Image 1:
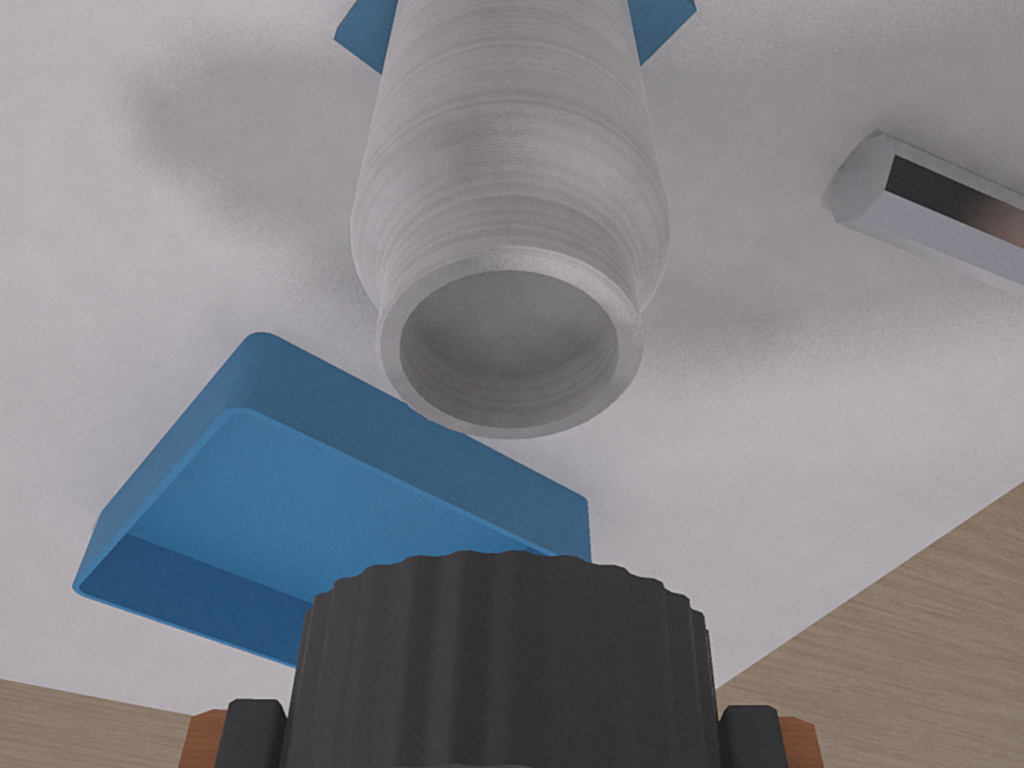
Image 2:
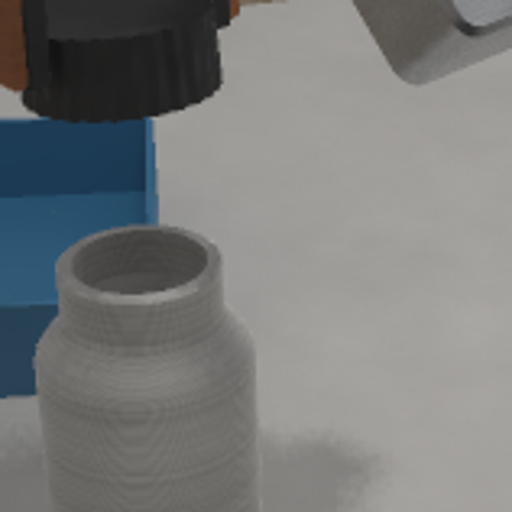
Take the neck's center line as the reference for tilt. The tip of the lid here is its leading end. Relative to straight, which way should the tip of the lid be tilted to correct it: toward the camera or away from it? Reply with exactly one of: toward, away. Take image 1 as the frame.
away
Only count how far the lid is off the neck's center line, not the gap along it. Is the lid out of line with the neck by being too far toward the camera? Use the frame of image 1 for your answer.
No
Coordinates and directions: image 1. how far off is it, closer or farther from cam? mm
farther, 2 mm
